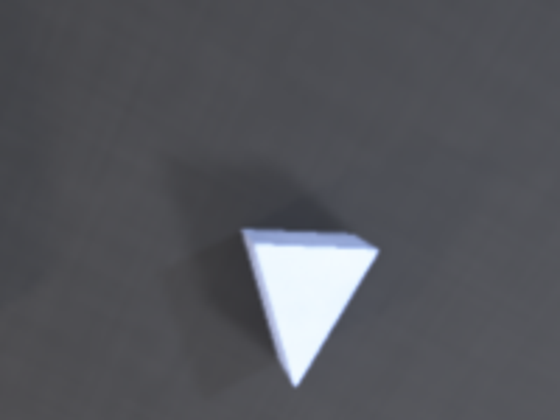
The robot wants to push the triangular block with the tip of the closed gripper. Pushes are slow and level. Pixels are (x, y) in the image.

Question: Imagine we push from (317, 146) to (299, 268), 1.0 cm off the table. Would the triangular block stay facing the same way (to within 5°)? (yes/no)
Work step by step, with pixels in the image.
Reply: In the image, it goes mostly down.
The center of mass is at (299, 286).
The push's line passes through the center of mass.
Pushing down, through the center of mass, slides it with almost no turn.
Answer: yes
